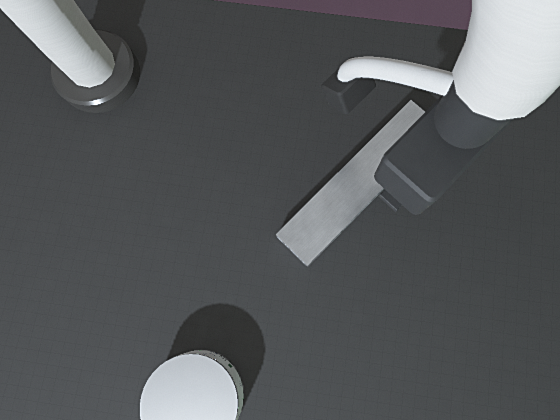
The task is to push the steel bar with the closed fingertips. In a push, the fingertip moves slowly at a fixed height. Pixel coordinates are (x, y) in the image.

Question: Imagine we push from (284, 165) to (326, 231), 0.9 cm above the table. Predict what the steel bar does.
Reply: It slides, and turns counterclockwise by about 20° (seen from above).
